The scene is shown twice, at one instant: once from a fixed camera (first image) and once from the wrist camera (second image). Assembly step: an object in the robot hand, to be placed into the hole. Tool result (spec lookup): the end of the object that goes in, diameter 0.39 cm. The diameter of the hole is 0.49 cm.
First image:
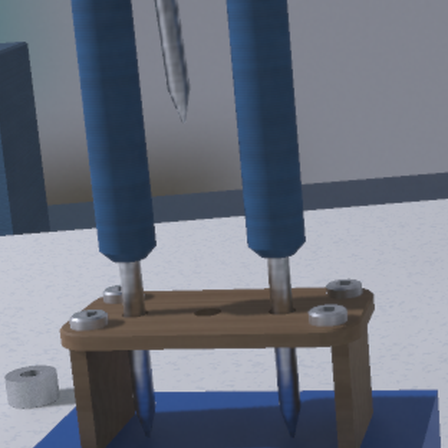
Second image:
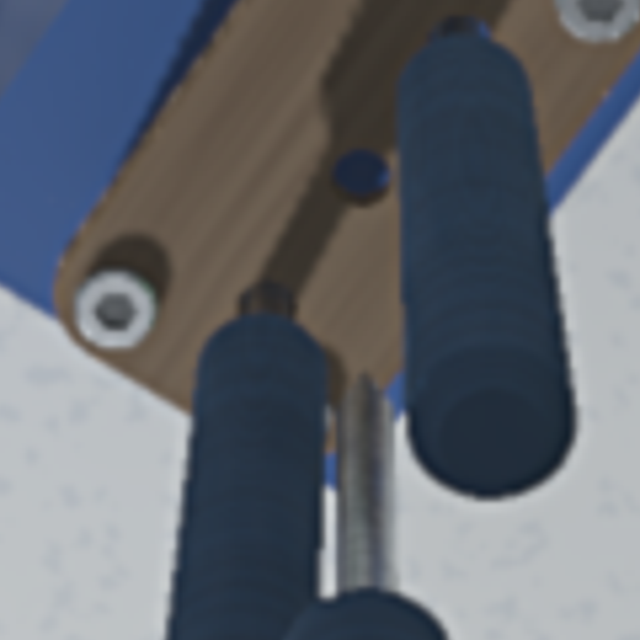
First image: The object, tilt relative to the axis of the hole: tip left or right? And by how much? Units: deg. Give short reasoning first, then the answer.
Tip at (183, 122)
10 mm back along its center line: (175, 64)
If it were straight, that would be at (178, 63)
The difference has a component of 2.8 px left
At about 5.93 px/mm, that's 2.8 / 5.93 = 0.5 mm
Its rear end leans asin(0.5 / 10) = 3° that way, so its tip points right
=> Right, 3 degrees

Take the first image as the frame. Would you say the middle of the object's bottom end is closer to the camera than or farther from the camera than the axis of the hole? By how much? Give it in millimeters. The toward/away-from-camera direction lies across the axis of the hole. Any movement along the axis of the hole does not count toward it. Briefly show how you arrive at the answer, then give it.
The first image: tip at (183, 122), hole at (207, 312)
The second image: tip at (365, 374), hole at (361, 178)
Let g be the gap along the axis, d the offset away from the first image's camera, and s the offset to the right in the first image
s ≈ -1.0 mm
In the first image it looks 32.6 mm out along the axis: 0.96 g + 0.27 d = 32.6
In the second image it looks 0.3 mm across the axis (right is positive): -0.96 d + 0.29 s = 0.3
Solving: g = 34.1 mm, d = -0.6 mm
=> Closer, 0.6 mm

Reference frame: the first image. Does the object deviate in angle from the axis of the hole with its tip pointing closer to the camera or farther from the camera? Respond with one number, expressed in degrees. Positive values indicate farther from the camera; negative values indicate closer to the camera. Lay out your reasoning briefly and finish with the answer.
If it were straight, the object would be seen about 83° from end-on
It's seen about 82° from end-on
Its rear end leans 83 - 82 = 1° closer to the camera, so its tip points farther from the camera
=> 1

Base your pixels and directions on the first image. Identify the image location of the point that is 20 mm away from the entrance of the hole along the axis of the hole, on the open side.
(197, 201)

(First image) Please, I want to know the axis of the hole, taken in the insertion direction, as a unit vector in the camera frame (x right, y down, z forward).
[0.07, 0.97, 0.21]

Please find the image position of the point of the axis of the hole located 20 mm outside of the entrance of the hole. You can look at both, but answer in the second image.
(361, 279)

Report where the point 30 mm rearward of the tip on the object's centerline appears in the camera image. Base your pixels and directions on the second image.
(367, 609)

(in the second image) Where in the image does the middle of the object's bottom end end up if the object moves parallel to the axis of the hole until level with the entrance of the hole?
(365, 191)

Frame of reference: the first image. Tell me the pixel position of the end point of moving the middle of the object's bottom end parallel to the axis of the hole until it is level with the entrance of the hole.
(202, 313)

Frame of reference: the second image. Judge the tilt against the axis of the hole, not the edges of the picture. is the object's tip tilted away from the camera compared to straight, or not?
no

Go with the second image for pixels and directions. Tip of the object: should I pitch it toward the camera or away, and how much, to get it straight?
Away, 3°
